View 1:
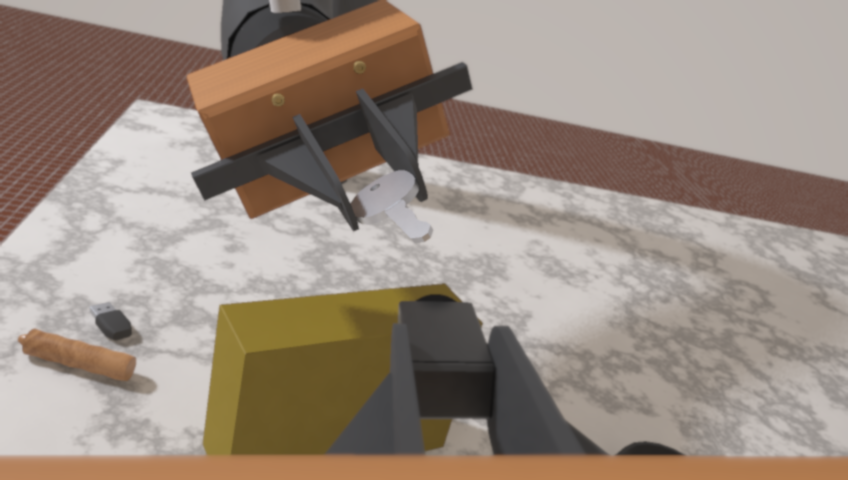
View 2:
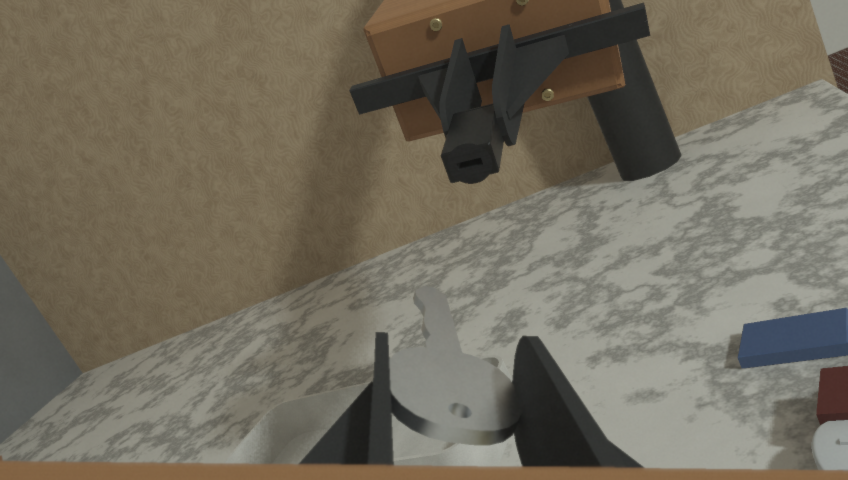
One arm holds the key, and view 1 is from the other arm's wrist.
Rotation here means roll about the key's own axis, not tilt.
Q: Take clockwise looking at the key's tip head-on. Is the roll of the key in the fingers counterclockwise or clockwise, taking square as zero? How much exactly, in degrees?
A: Counterclockwise, 10 degrees
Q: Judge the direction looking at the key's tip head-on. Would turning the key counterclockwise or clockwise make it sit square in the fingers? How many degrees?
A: Clockwise, 10 degrees
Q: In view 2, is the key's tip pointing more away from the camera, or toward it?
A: Away
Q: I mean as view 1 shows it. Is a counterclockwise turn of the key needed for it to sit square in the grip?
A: No
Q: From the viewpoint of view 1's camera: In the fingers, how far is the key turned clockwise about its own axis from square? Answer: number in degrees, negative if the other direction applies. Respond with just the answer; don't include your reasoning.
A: -10
